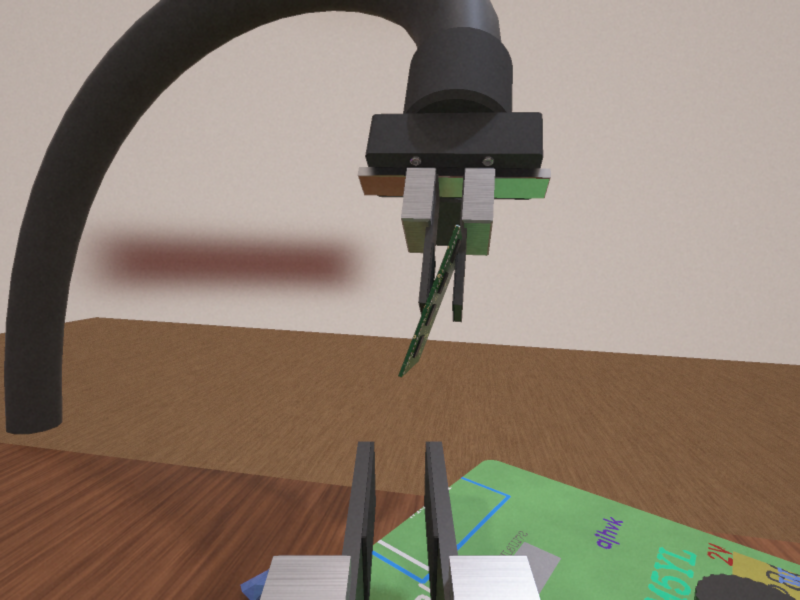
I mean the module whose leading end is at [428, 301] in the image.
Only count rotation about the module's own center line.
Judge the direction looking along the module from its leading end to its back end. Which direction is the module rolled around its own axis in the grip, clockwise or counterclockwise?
Clockwise

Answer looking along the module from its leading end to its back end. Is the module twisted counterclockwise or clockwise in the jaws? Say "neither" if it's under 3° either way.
Clockwise

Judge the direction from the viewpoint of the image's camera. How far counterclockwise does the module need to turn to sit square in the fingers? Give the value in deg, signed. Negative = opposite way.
17.9
